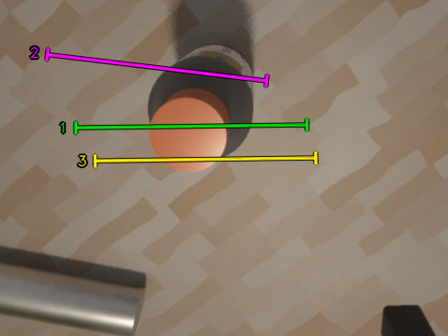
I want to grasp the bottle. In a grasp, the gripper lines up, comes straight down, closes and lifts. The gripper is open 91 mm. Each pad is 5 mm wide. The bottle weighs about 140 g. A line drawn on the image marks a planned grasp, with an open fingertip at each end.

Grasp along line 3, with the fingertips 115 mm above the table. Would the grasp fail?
Yes.
